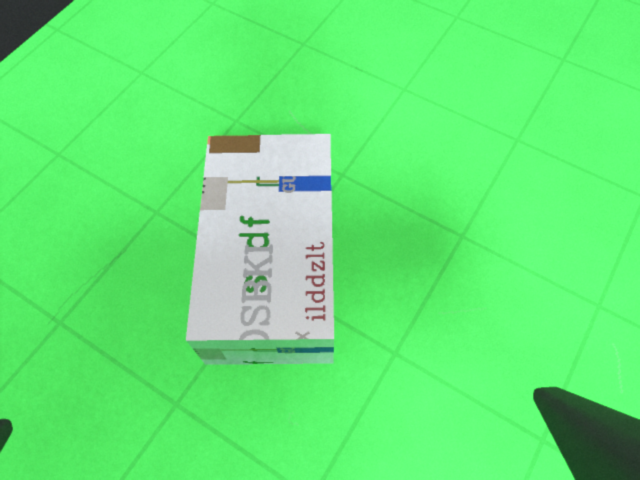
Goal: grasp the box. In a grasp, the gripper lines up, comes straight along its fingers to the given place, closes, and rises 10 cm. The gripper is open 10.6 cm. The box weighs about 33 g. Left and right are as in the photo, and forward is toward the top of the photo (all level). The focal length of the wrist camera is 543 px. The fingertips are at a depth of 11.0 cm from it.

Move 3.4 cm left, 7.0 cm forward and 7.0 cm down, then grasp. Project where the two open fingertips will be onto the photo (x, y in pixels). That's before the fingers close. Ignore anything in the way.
[67, 259] and [347, 243]

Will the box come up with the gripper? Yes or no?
Yes
